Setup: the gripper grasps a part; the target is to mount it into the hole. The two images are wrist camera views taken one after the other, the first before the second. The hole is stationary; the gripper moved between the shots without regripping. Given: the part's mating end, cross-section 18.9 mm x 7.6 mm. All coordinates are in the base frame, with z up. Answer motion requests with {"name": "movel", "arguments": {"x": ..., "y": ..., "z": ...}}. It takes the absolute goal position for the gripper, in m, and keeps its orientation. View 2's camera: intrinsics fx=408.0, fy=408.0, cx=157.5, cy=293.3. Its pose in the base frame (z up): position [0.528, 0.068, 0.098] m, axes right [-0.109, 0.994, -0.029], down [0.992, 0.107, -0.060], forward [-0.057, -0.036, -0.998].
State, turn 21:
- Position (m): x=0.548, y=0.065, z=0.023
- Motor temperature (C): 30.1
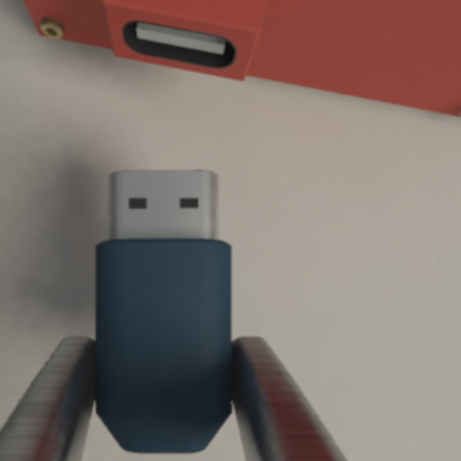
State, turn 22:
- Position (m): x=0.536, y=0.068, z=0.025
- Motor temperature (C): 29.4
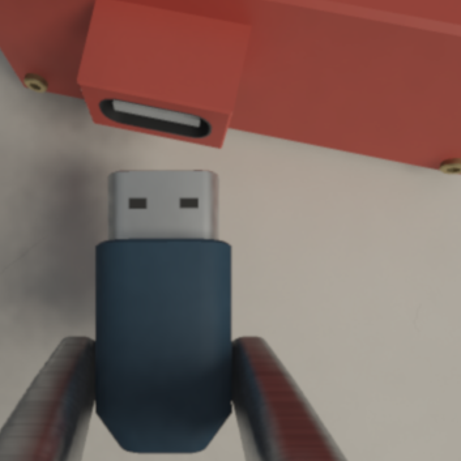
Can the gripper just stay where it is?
{"name": "movel", "arguments": {"x": 0.536, "y": 0.068, "z": 0.025}}
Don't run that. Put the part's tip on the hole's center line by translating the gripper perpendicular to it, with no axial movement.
{"name": "movel", "arguments": {"x": 0.536, "y": 0.064, "z": 0.025}}
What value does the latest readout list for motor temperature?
29.4 C
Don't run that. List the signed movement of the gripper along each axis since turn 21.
x=-0.012, y=0.003, z=0.002
